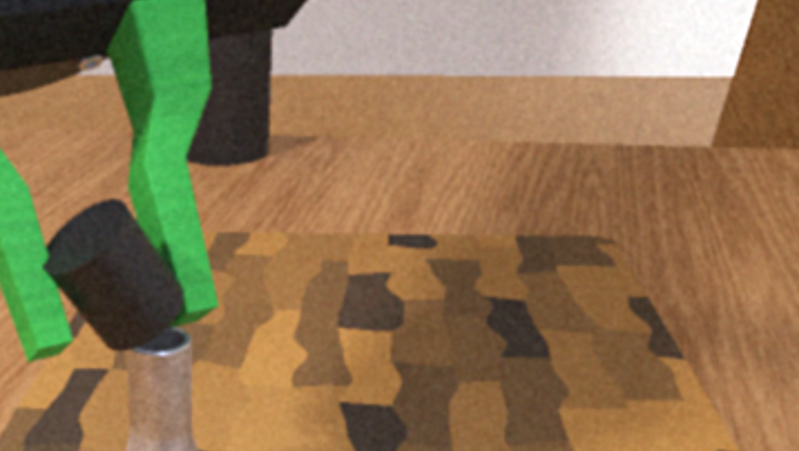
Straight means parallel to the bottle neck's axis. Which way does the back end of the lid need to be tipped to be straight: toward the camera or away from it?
The back end needs to be tipped away from the camera.
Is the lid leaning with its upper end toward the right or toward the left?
Its upper end is leaning toward the left.
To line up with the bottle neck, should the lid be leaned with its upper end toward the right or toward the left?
Its upper end should be leaned toward the right.
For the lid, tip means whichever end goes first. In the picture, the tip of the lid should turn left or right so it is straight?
left
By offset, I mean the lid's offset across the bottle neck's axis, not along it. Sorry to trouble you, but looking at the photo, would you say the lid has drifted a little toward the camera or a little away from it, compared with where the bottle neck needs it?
toward
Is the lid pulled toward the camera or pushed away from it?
pulled
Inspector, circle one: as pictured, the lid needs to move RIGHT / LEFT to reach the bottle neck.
Right
